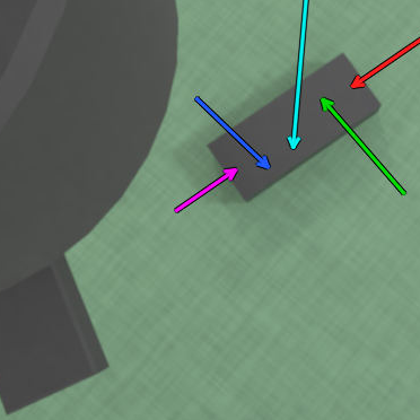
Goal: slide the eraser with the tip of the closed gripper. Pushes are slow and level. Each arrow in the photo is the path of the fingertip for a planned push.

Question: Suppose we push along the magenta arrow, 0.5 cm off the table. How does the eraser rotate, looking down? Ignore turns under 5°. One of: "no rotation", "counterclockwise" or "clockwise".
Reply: no rotation
